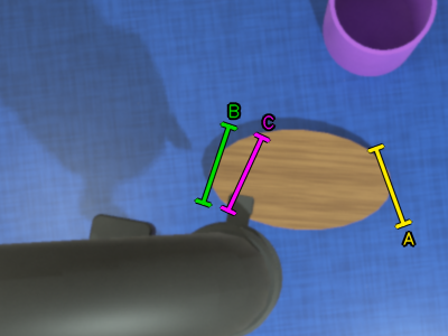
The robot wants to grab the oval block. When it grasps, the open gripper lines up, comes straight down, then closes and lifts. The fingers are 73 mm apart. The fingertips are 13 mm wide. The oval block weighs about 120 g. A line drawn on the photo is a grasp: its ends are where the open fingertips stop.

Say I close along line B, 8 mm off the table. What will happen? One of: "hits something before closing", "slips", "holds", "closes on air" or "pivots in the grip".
slips
